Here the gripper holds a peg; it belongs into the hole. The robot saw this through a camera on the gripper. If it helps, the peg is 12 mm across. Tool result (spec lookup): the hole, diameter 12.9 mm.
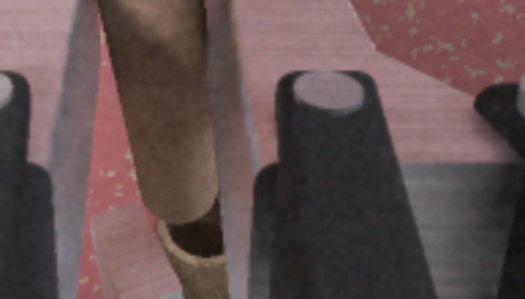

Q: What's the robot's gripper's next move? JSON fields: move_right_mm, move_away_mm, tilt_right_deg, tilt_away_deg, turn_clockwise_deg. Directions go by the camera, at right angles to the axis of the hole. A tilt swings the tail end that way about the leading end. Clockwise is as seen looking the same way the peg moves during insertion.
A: {"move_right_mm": 4.3, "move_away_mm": 0.3, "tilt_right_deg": 5, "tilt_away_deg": 1, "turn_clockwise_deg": 0}
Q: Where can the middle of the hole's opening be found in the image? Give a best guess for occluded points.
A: (204, 218)
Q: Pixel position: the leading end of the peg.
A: (179, 191)
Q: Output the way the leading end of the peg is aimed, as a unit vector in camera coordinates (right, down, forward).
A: [0.09, 0.64, 0.76]
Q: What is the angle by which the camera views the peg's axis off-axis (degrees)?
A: 25 degrees
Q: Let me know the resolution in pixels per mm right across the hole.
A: 6.2
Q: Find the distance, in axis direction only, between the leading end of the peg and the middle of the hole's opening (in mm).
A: 10 mm
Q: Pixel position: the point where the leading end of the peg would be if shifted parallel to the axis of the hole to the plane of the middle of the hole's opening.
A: (178, 217)
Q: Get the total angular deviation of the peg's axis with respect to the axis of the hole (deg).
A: 5 degrees
